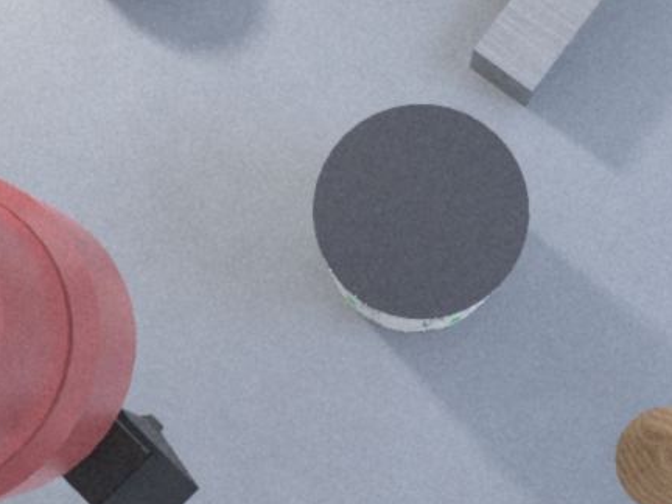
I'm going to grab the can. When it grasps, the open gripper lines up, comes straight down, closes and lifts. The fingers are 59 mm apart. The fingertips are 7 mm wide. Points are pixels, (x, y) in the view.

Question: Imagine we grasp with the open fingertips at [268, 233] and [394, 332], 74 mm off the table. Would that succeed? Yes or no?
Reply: No
